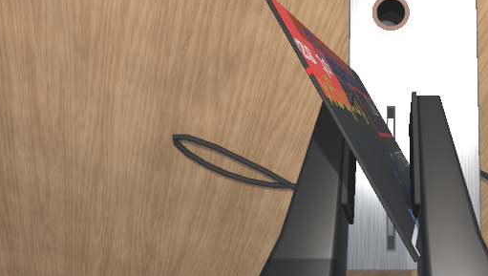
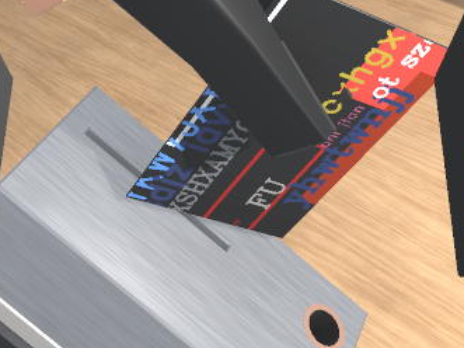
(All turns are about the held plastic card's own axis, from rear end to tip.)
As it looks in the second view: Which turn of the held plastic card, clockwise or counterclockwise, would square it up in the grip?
clockwise
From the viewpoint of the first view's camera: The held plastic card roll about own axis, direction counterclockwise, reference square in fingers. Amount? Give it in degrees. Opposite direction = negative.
30
